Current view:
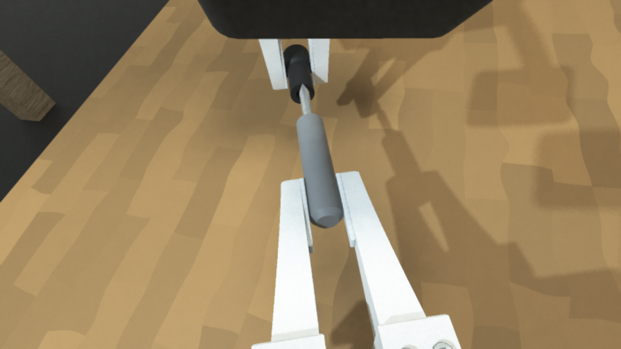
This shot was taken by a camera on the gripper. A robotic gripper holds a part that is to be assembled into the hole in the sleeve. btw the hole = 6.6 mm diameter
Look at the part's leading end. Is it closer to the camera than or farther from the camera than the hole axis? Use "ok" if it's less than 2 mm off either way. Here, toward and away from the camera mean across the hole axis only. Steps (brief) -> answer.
Tip at (302, 84), hole at (302, 94)
Gap along the axis ≈ 1.1 mm
Pushed straight in, it lands at (302, 83)
Its miss has a component of 10.8 px closer to the camera
Scale that way ≈ 1.64 px/mm
Offset = 10.8 / 1.64 = 6.6 mm
So: Closer
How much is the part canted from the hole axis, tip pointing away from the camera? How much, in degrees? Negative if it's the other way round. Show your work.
Tip at (302, 84)
50 mm back along its center line: (315, 156)
If it were straight, that would be at (315, 158)
The difference has a component of 1.7 px closer to the camera
At about 1.67 px/mm, that's 1.7 / 1.67 = 1.0 mm
Its back end leans asin(1.0 / 50) = 1° that way, so its tip points farther from the camera
So: 1
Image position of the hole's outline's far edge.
(303, 99)
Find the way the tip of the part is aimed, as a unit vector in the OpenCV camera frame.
[-0.13, -0.75, 0.65]
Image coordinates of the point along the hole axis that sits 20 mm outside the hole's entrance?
(307, 119)
